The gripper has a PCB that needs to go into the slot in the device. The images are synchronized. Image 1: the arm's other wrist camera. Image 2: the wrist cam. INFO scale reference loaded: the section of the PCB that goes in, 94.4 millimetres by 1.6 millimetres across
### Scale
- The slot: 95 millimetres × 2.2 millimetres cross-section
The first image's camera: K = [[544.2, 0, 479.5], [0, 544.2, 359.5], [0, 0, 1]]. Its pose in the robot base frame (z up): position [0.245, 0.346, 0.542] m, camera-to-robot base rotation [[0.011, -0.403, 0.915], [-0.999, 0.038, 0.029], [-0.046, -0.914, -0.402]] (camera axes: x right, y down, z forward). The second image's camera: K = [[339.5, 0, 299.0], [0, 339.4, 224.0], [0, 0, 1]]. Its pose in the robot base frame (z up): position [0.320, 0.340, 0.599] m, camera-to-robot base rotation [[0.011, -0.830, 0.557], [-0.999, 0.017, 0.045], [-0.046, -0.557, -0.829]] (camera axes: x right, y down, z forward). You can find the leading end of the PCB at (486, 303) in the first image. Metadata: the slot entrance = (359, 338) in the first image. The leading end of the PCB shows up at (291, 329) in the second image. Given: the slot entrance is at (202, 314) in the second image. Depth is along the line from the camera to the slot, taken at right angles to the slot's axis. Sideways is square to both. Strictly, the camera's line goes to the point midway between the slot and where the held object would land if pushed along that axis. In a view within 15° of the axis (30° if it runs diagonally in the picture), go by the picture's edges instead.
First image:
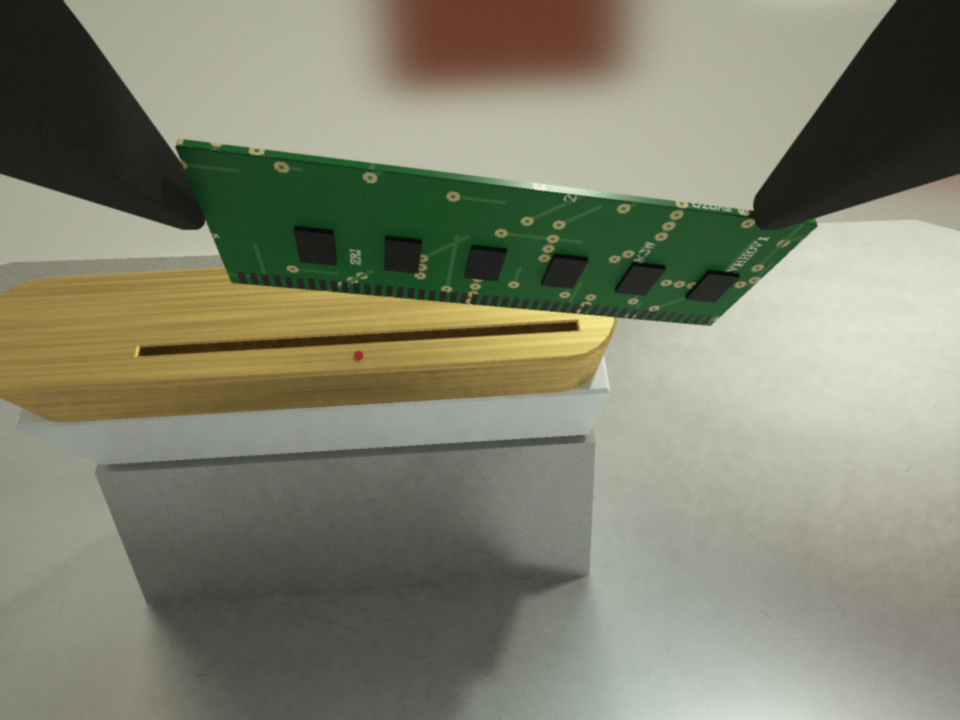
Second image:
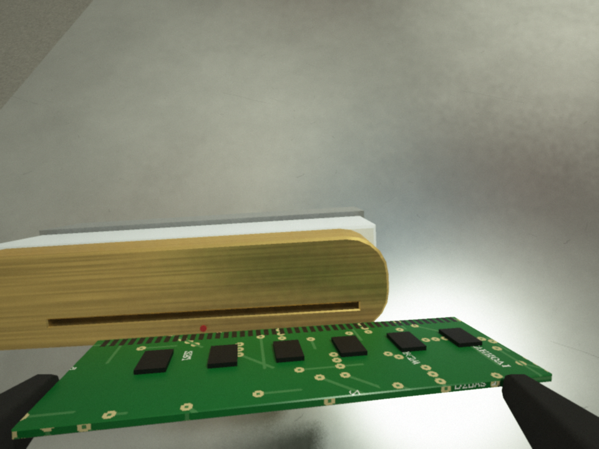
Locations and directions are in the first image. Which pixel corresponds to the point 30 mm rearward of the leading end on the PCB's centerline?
(522, 193)
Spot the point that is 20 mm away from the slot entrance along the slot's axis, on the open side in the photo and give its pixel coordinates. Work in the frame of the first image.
(336, 286)
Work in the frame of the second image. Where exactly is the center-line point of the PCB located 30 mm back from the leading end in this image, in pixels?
(315, 397)
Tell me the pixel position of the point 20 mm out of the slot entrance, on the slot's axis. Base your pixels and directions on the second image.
(178, 345)
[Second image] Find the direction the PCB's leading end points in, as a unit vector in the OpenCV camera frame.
[-0.17, -0.09, 0.98]
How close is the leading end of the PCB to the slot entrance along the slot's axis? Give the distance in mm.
12.6 mm
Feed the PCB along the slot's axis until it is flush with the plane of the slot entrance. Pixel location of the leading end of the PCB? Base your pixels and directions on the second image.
(292, 312)
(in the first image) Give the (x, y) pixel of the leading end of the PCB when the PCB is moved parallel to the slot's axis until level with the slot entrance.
(486, 333)
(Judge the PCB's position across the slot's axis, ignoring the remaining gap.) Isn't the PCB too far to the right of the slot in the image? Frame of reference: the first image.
Yes
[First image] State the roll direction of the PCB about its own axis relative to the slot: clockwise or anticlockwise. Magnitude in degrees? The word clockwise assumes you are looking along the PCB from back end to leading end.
clockwise, 4 deg
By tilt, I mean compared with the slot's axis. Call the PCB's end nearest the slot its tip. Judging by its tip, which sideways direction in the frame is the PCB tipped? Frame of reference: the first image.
Left
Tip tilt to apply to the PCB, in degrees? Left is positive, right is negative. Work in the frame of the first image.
-10°
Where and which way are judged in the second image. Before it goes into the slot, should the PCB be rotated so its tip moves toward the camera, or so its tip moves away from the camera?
It should be rotated so its tip moves toward the camera.
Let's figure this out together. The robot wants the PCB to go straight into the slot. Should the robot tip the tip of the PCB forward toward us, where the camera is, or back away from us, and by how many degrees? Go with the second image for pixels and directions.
Forward toward us, 5 degrees.
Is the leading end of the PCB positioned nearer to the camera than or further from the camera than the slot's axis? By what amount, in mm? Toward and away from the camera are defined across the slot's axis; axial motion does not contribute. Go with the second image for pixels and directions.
nearer, 11.6 mm
